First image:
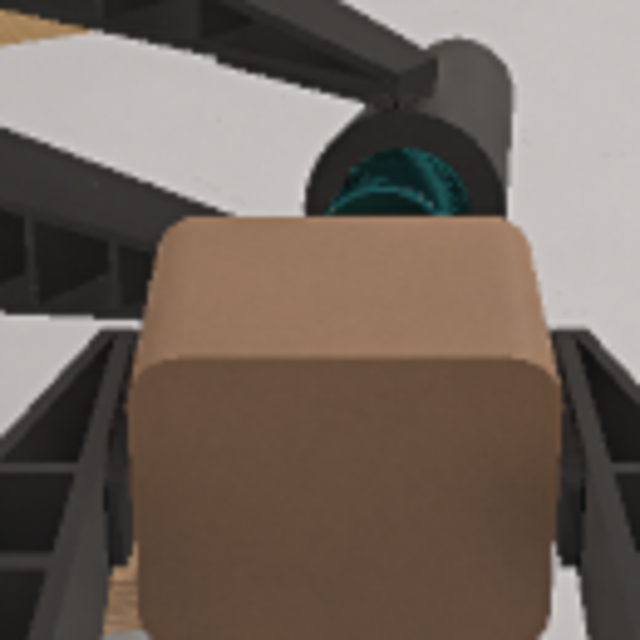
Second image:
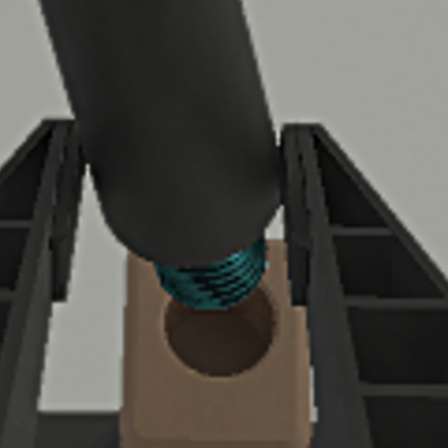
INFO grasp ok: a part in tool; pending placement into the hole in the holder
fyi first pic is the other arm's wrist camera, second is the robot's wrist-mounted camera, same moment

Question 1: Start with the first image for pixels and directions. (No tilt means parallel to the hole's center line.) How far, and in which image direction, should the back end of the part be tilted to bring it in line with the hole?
7° to the left

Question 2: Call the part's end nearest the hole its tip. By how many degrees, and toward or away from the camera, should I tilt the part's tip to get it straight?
9 degrees, away from the camera.

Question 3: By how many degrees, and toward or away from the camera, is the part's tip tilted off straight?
9 degrees, toward the camera.

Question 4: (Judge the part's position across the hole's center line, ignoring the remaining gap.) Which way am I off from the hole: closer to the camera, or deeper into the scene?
Deeper into the scene.

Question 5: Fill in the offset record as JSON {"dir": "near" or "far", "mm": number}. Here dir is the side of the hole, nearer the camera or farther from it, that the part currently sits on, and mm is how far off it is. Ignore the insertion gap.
{"dir": "far", "mm": 1.8}
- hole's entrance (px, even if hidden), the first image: x=375, y=339
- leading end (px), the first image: x=383, y=257
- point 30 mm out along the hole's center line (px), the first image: x=371, y=218
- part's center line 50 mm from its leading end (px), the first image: x=427, y=160
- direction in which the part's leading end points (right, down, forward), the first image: [-0.13, 0.30, -0.95]
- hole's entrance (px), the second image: x=219, y=321
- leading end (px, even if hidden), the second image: x=212, y=261
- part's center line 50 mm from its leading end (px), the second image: x=154, y=51
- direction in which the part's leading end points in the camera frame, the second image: [0.14, 0.55, 0.83]
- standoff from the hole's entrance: 23.3 mm
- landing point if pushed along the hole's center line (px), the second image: x=208, y=313
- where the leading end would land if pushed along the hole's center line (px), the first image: x=387, y=355

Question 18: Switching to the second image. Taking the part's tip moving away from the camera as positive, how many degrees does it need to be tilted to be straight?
7°

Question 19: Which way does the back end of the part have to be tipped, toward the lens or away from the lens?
Toward the lens
